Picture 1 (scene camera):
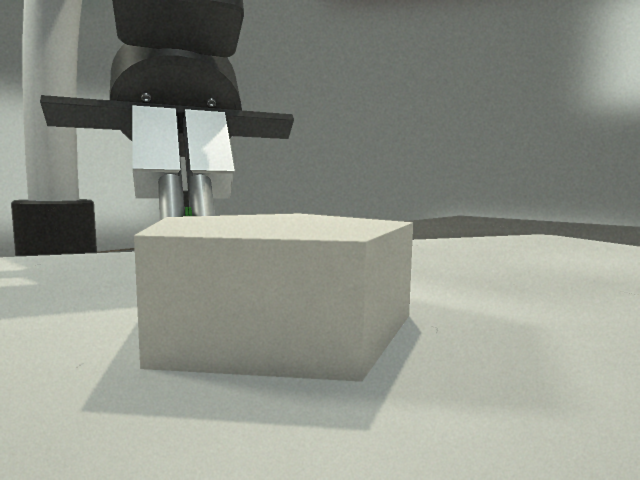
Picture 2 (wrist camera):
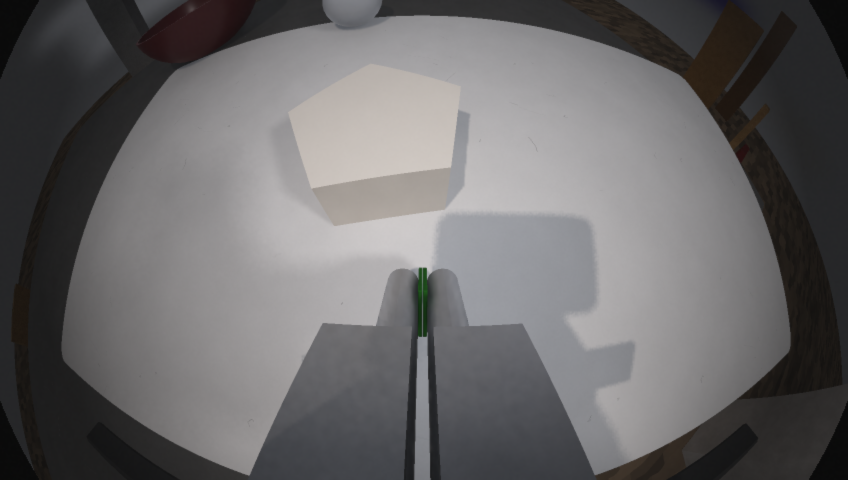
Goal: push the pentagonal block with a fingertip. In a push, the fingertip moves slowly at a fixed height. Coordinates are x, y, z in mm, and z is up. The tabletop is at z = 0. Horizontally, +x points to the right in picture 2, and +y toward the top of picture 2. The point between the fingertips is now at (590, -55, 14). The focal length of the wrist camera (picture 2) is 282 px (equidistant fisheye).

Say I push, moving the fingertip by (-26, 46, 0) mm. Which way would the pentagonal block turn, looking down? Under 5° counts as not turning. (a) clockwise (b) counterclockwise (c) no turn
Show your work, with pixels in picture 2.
The push goes from (422, 288) to (362, 183).
In picture 2, it goes mostly up.
The center of mass is at (378, 137).
The push's line passes left of the center of mass.
Pushing up, left of the center of mass, turns it clockwise.
Answer: a
